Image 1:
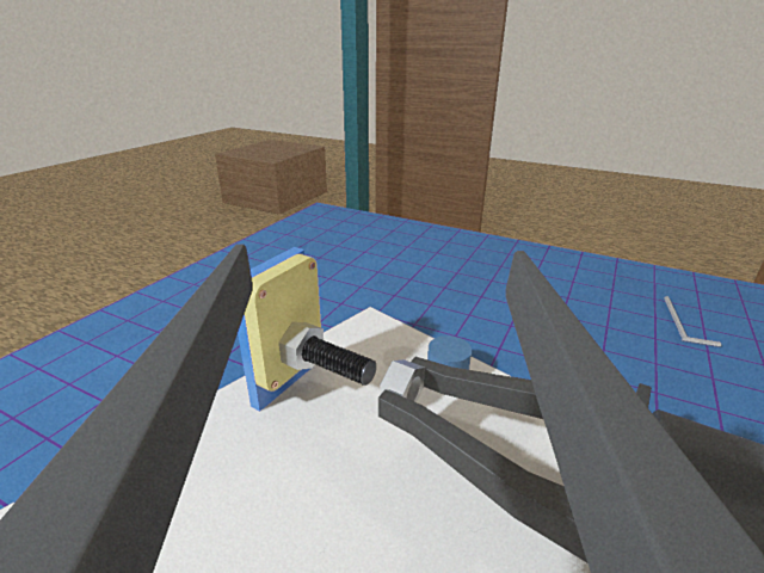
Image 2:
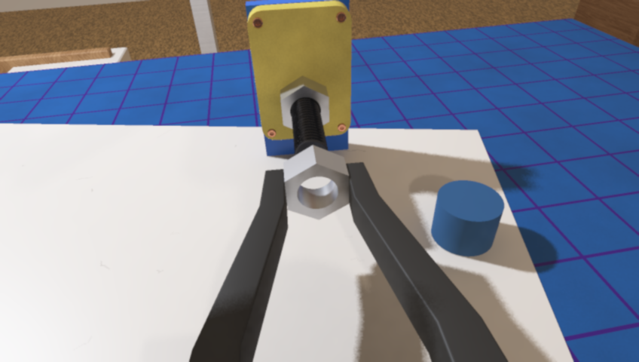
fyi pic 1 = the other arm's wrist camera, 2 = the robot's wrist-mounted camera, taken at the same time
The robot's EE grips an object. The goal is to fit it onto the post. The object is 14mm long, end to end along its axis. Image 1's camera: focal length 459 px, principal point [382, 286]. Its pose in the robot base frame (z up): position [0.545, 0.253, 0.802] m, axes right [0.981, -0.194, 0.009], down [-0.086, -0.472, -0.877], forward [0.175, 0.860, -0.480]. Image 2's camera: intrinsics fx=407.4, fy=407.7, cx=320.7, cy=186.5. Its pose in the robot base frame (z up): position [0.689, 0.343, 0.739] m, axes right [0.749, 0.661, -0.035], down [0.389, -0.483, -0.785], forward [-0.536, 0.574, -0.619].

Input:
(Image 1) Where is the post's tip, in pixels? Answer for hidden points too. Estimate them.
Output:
[370, 373]

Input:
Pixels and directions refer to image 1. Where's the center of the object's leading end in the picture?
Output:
[391, 382]

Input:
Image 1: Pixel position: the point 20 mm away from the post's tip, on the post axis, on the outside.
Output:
[400, 385]

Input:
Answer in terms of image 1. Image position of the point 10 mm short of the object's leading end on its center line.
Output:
[407, 388]

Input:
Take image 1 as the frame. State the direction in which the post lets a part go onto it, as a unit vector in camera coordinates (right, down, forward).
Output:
[-0.85, -0.26, 0.46]

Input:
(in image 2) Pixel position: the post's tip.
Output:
[311, 155]

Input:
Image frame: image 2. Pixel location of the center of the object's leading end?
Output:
[314, 173]

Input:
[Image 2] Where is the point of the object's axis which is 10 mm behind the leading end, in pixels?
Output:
[316, 187]

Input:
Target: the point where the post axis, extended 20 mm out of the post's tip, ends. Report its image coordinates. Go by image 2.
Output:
[315, 181]

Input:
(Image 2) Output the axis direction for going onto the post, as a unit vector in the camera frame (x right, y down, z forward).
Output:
[-0.10, -0.61, 0.78]

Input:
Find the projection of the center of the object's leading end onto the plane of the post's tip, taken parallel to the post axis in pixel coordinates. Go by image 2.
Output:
[311, 155]

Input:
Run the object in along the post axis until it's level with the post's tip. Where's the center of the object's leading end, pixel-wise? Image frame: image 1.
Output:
[370, 373]

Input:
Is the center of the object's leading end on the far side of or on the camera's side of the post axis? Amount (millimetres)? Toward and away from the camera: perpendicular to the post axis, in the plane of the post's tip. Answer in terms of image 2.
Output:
0.1 mm to the far side
